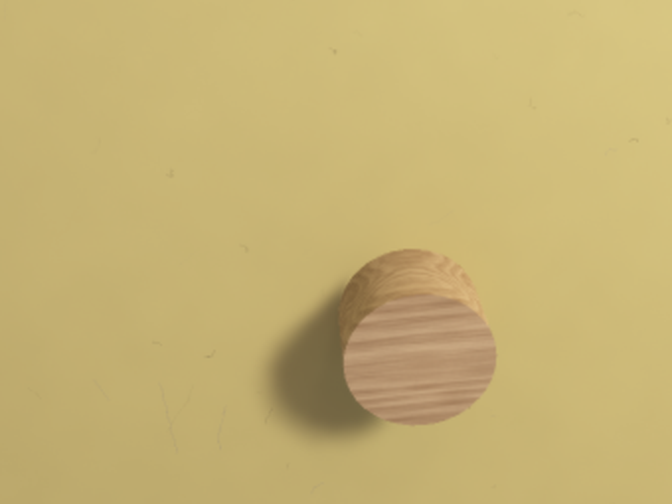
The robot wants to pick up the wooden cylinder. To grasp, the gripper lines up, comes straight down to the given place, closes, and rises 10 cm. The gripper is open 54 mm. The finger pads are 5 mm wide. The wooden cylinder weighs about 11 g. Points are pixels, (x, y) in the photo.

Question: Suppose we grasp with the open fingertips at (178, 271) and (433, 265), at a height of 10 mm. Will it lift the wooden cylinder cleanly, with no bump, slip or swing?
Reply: No.
